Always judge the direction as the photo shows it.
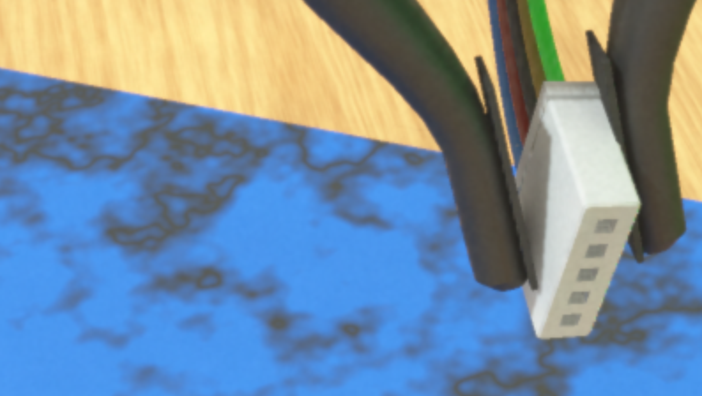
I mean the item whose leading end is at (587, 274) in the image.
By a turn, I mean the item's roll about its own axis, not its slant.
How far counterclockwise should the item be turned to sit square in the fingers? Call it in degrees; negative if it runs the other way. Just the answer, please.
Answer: 18
